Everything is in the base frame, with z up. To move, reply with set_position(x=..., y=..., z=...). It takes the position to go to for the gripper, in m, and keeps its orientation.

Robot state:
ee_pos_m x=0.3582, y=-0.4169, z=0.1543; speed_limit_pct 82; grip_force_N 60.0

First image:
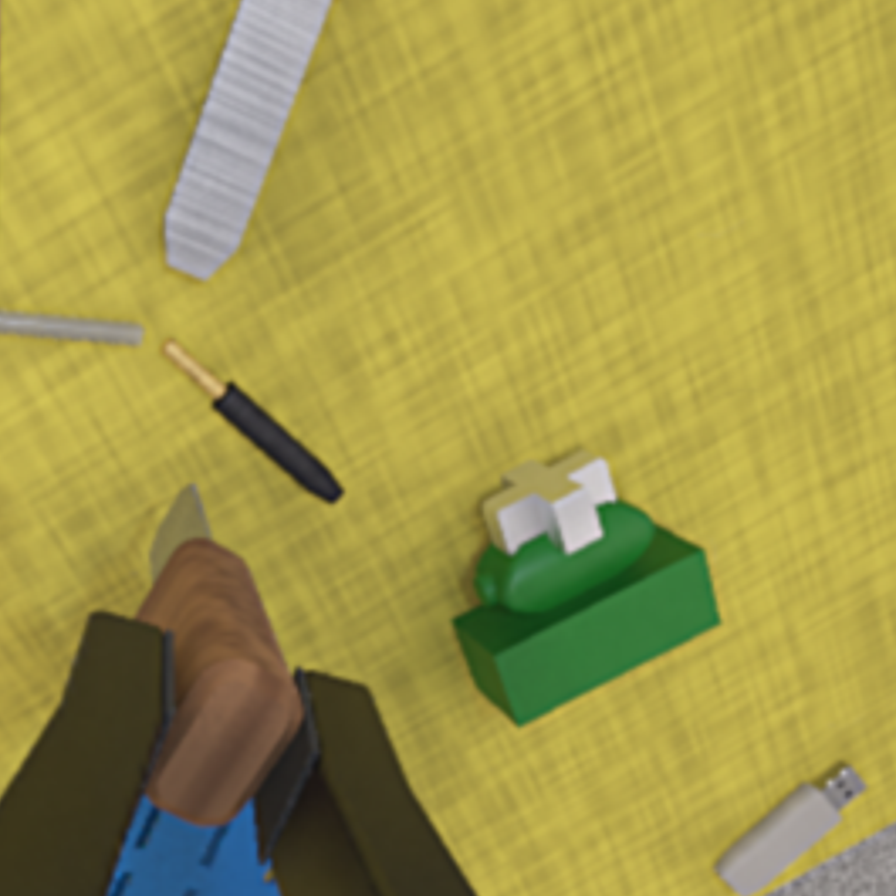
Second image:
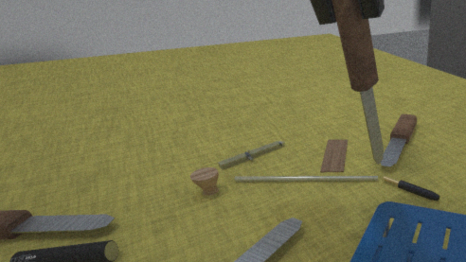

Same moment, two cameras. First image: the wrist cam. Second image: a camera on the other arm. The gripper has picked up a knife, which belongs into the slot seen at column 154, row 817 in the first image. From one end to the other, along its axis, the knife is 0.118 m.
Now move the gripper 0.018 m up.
set_position(x=0.3582, y=-0.4169, z=0.1723)

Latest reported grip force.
60.0 N

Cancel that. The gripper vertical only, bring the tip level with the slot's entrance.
set_position(x=0.3582, y=-0.4169, z=0.1539)
